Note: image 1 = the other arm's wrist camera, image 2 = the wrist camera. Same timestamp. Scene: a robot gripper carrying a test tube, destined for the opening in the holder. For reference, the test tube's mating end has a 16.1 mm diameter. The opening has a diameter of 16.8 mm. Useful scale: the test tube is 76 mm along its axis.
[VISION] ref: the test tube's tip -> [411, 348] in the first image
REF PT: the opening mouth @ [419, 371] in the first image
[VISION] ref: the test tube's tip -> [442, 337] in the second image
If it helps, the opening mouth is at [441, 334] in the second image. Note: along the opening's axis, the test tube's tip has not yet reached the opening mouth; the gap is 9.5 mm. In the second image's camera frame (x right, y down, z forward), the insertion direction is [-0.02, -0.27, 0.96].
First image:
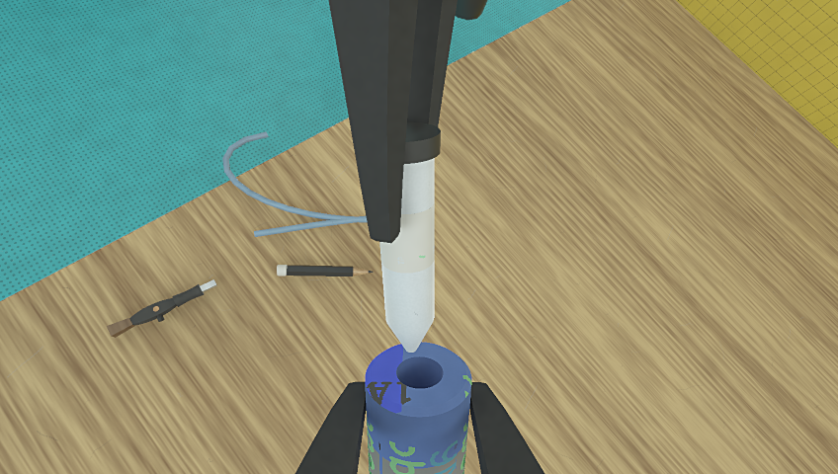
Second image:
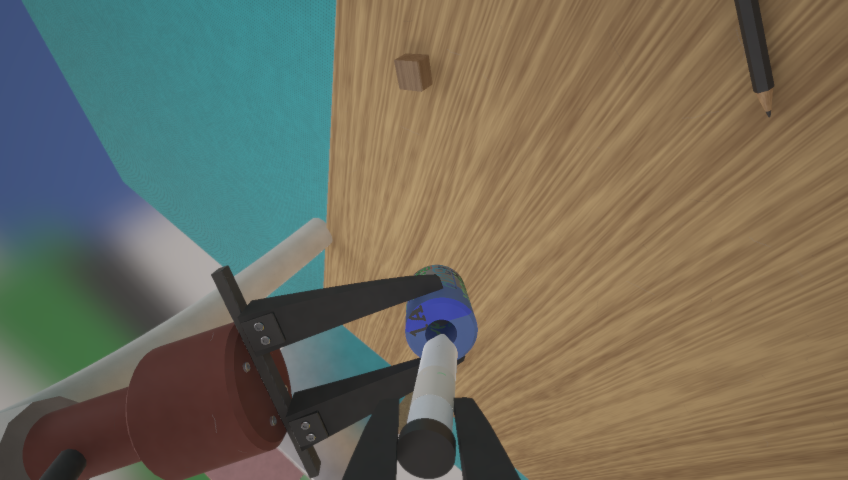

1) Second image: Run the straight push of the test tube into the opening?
Not yet. Tilt the test tube's rear end 8° right, pivoting on its tip. Shift the test tube 3 mm away from the camera. Then guide it straight in.
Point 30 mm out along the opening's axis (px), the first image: [421, 298]
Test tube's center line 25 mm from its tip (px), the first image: [409, 291]
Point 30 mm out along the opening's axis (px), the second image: [445, 366]
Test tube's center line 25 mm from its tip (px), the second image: [438, 365]
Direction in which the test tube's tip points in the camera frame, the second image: [0.12, -0.28, 0.95]
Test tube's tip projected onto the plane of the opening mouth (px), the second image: [441, 328]
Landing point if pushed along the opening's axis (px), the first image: [410, 370]
